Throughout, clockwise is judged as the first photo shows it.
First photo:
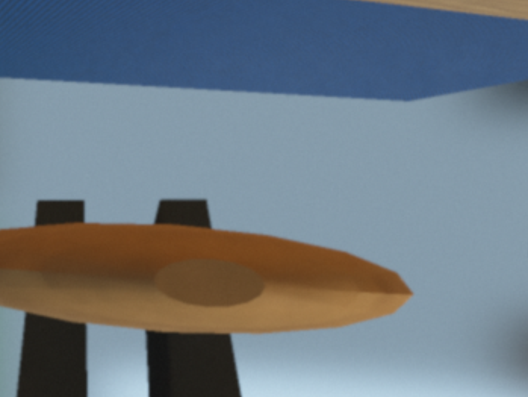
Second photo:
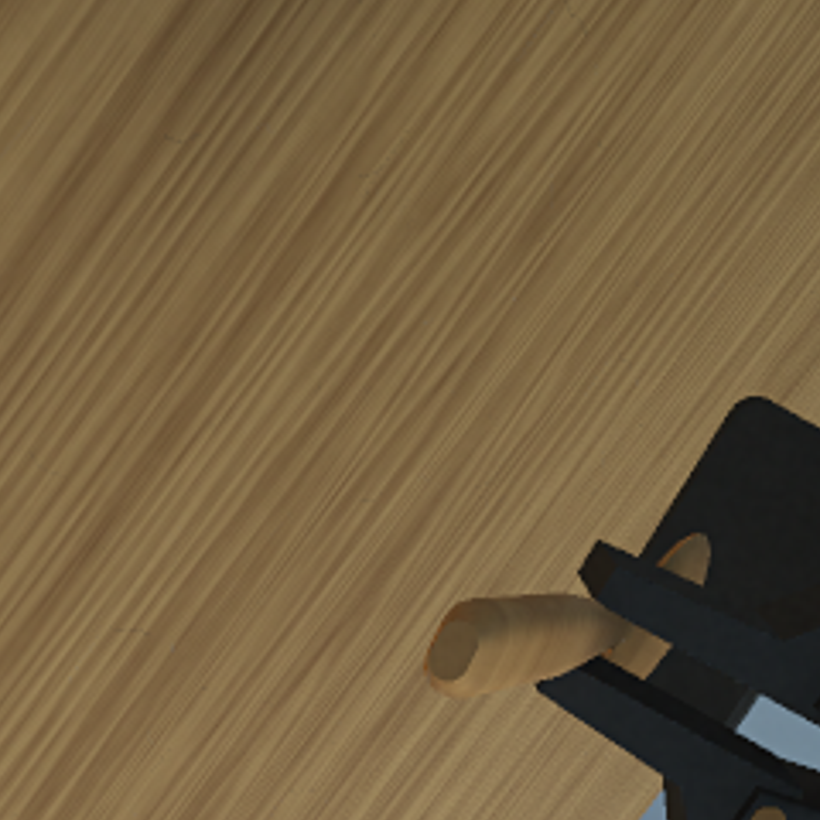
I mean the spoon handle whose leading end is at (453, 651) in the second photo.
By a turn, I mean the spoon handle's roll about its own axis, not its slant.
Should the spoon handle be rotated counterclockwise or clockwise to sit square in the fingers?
Counterclockwise
